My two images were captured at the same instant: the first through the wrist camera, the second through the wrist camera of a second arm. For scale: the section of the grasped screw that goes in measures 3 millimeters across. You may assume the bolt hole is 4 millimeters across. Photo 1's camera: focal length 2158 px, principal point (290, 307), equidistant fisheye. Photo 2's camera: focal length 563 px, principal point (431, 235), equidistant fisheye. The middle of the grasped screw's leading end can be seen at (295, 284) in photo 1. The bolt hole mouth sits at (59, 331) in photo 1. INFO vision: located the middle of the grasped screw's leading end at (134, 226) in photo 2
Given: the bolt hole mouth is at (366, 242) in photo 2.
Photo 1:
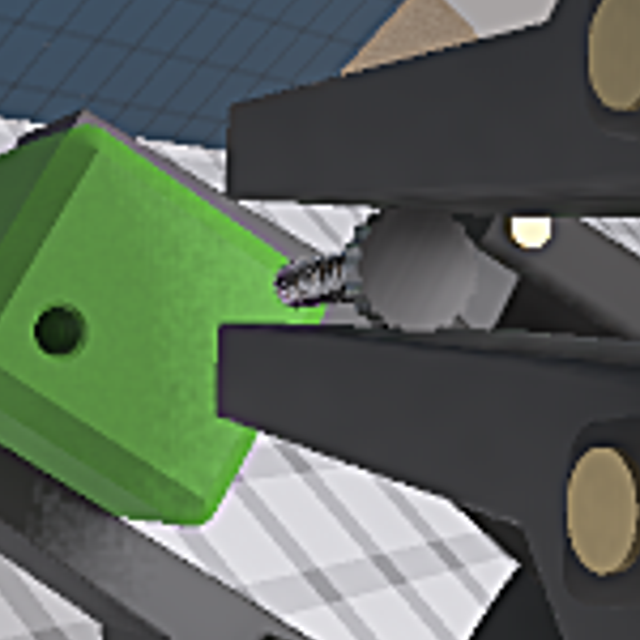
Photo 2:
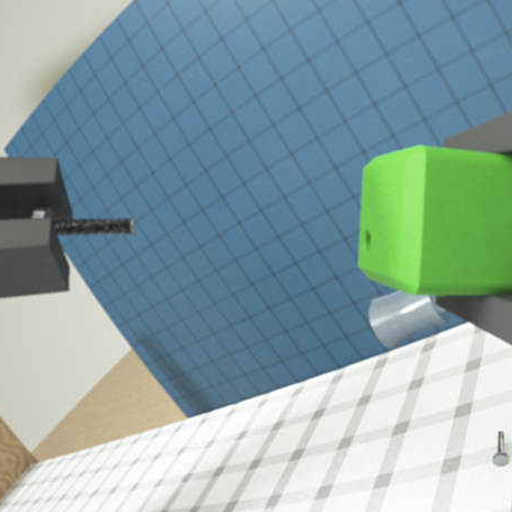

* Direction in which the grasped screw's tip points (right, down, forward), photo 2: [0.94, -0.01, 0.34]
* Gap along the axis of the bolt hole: 43 mm
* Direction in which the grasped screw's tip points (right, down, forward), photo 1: [-0.35, 0.04, 0.93]
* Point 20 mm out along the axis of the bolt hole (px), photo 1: (153, 322)
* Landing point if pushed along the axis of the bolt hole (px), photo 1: (59, 313)
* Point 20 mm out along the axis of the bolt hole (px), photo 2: (260, 238)

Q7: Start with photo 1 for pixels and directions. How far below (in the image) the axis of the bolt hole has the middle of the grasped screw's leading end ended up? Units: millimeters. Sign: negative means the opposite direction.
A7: -1

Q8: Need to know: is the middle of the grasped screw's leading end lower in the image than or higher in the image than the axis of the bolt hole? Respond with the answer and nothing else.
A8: Higher
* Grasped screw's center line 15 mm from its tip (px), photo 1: (393, 271)

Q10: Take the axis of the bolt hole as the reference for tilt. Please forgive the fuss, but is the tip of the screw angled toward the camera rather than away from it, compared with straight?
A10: No

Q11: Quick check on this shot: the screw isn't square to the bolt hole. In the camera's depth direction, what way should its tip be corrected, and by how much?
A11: Toward the camera, 5°
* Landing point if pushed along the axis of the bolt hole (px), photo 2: (365, 235)
